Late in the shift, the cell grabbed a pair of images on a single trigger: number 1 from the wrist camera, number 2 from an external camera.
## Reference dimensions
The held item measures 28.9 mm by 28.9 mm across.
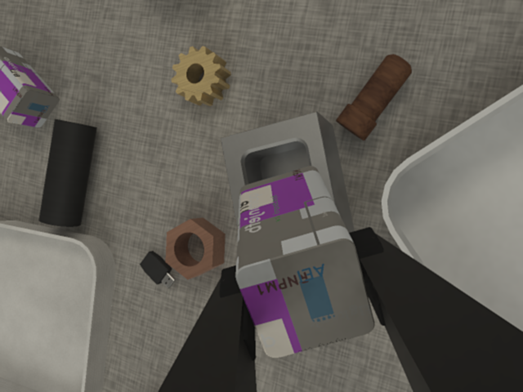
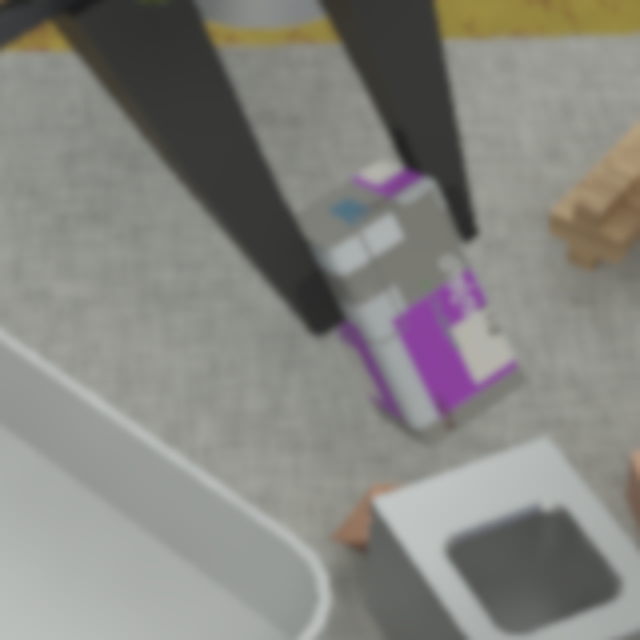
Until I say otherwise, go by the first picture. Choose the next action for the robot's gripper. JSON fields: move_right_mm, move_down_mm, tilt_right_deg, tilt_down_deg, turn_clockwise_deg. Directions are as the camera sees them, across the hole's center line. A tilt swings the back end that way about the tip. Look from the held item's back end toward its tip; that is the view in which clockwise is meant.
{"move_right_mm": -19.8, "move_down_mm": -14.1, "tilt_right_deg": -20, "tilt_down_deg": -22, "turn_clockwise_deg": 2}
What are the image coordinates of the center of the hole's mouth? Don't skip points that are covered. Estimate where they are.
(277, 178)
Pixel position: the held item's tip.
(287, 211)
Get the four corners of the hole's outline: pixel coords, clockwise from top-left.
(241, 154), (303, 138), (316, 205), (253, 217)
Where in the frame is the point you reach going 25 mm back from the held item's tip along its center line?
(294, 244)
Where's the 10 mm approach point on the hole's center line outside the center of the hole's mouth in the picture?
(271, 177)
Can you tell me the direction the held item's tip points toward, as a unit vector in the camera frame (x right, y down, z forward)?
[-0.03, -0.38, 0.93]
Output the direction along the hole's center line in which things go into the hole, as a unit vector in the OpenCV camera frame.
[0.34, 0.00, 0.94]
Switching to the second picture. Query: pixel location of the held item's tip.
(451, 397)
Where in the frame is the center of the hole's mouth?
(532, 567)
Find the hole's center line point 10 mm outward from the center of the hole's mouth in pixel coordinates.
(536, 540)
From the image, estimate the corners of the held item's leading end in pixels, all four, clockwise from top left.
(374, 413), (472, 349), (531, 381), (428, 449)
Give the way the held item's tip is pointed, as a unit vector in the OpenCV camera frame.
[0.45, 0.81, 0.38]
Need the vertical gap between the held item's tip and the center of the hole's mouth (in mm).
50.8
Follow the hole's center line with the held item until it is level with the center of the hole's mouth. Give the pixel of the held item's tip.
(437, 539)
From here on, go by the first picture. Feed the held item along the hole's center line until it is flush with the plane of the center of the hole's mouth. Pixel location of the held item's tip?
(317, 207)
